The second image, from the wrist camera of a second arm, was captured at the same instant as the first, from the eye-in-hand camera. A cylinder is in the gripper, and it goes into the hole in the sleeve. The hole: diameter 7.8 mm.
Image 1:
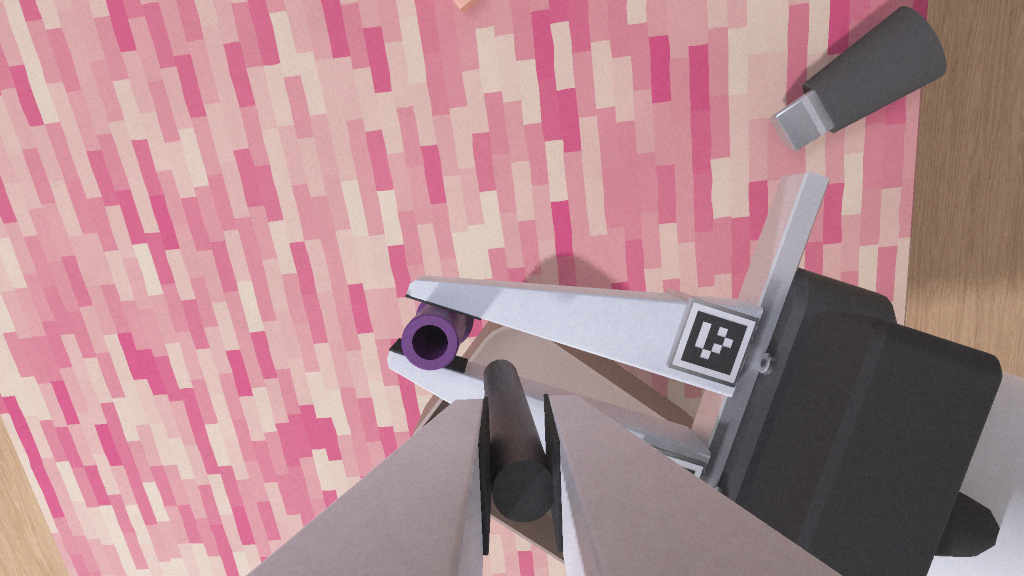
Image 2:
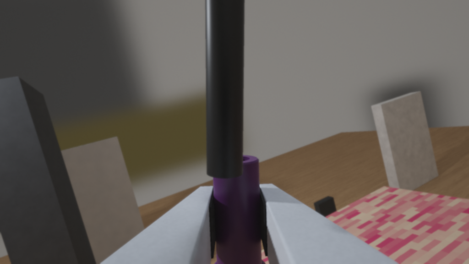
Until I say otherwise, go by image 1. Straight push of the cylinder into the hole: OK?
No. Tilt the cylinder's back end 3 degrees left, pivoting on its tip. Shift the cylinder 15.3 mm left and 7.5 mm up in the image. Then guide it straight in.
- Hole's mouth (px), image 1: (429, 342)
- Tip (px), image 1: (500, 376)
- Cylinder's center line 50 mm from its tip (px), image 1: (517, 459)
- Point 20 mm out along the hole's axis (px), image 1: (416, 363)
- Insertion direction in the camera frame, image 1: [-0.01, -0.10, 0.99]
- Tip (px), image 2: (224, 173)
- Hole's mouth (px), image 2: (235, 158)
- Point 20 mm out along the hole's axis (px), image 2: (232, 83)
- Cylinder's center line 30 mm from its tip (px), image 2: (224, 22)
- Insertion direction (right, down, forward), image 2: [0.04, 0.99, 0.09]
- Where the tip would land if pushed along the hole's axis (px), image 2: (224, 174)
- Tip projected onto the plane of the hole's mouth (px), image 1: (500, 375)

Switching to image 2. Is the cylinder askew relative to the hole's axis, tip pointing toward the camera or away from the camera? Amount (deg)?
Away, 2 degrees

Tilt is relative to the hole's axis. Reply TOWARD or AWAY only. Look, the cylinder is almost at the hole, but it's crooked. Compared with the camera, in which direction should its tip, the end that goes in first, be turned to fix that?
TOWARD
